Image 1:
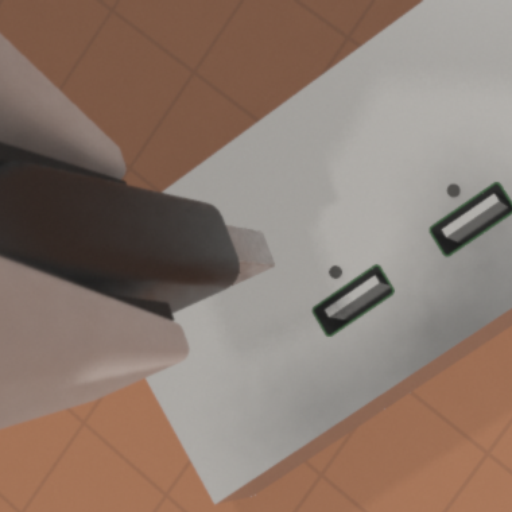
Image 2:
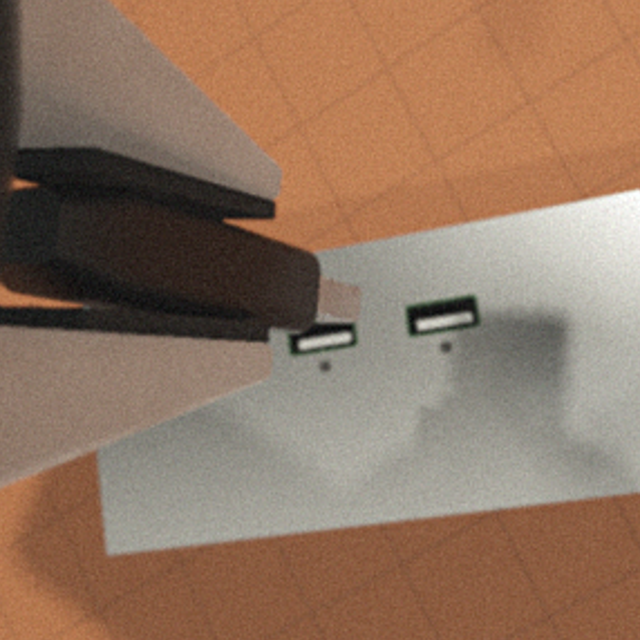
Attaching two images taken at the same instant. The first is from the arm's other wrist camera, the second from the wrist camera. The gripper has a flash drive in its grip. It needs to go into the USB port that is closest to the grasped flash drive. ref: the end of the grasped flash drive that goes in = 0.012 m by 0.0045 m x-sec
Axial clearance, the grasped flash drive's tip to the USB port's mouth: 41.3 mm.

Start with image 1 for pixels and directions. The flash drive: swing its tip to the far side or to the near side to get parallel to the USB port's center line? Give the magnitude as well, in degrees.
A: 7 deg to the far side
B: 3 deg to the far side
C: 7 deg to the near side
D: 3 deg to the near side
D

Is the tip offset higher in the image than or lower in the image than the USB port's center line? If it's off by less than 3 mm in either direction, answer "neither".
neither

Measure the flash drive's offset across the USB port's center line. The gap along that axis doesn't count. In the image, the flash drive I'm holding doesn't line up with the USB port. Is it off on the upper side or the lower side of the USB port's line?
upper

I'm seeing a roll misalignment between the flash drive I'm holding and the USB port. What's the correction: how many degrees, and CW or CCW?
10° CCW

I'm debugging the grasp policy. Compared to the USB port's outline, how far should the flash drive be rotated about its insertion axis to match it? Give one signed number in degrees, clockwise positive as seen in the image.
-10°

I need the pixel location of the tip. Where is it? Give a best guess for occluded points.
(225,268)

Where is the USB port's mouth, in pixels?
(352,300)

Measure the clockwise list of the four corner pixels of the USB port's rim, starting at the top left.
(312,309), (377,265), (393,291), (328,336)

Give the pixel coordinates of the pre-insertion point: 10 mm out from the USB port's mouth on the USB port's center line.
(327,295)

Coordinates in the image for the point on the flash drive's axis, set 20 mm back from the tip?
(137,259)

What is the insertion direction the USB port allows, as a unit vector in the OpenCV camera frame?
[0.24, 0.05, 0.97]

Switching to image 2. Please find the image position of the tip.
(318,304)

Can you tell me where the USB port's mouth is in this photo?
(442,315)

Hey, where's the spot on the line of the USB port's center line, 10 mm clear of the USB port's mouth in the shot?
(418,312)

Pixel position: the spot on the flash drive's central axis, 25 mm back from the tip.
(200,274)

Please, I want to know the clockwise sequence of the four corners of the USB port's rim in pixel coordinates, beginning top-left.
(406,307), (475,295), (479,324), (409,335)

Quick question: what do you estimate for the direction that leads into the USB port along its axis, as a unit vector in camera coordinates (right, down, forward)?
[0.24, 0.05, 0.97]

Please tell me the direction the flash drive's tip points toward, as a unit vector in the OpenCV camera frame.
[0.25, 0.11, 0.96]

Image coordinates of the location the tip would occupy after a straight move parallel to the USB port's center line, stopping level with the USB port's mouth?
(440,320)

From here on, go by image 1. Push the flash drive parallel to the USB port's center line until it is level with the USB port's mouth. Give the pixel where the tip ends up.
(353,295)

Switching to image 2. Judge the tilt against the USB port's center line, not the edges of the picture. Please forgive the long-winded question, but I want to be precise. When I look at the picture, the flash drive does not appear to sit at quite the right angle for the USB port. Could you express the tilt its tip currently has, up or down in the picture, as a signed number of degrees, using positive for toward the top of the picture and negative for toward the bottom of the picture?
-3°
